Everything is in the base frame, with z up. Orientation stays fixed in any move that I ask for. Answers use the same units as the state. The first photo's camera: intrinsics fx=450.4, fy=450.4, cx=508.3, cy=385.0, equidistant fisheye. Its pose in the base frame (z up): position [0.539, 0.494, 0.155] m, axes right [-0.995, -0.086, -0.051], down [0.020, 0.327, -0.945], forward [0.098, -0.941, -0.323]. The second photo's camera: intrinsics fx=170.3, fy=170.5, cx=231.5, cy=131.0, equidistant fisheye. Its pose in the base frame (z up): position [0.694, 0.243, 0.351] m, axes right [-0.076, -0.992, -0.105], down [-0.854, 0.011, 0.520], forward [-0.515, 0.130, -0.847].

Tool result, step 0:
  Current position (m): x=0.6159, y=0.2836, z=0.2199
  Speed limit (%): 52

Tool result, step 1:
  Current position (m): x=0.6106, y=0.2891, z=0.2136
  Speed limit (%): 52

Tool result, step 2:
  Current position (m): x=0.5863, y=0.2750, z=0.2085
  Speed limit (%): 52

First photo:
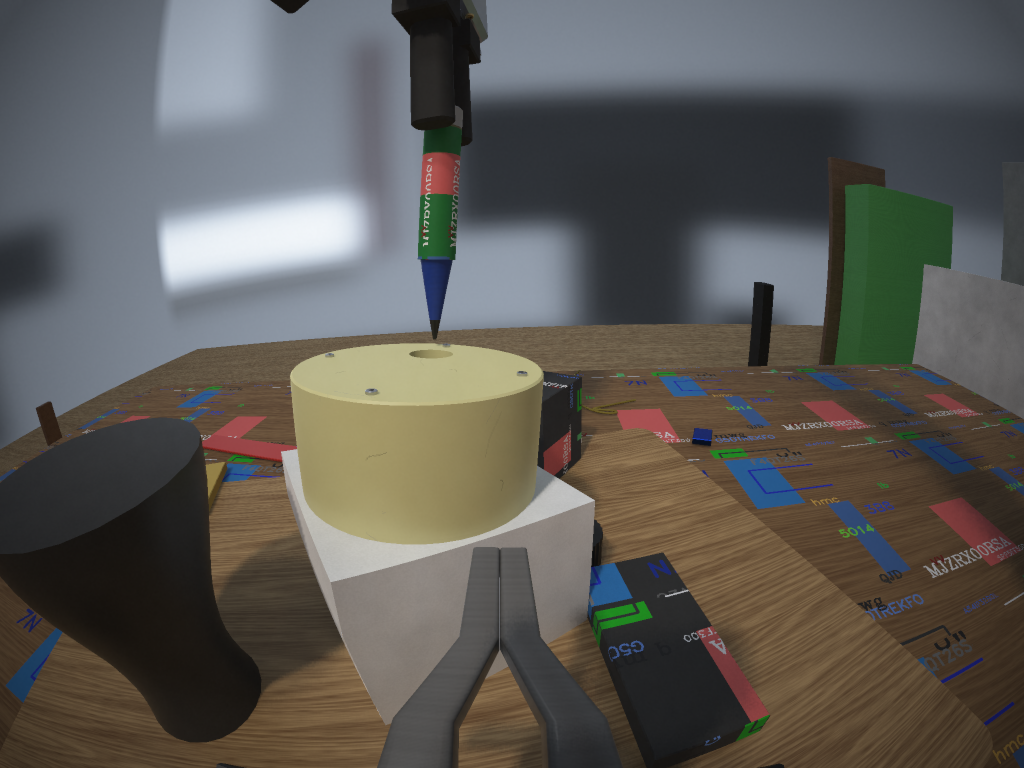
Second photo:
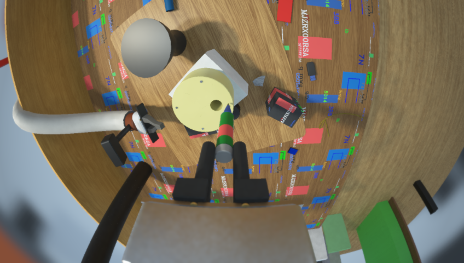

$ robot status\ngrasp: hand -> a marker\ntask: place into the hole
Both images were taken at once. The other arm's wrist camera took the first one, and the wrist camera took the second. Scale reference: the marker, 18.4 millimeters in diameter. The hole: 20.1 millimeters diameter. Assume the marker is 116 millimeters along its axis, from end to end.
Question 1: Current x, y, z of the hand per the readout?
x=0.5863, y=0.2750, z=0.2085
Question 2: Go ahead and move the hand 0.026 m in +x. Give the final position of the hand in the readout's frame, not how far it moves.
x=0.6123, y=0.2750, z=0.2085
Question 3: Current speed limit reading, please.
52%
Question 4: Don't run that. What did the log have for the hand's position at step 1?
x=0.6106, y=0.2891, z=0.2136
